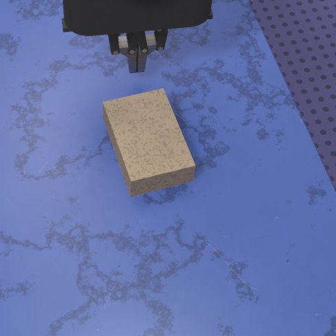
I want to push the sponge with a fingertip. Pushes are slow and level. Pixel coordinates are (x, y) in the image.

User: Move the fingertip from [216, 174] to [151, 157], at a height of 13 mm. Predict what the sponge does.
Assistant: It slides, and turns clockwise by about 35° (seen from above).
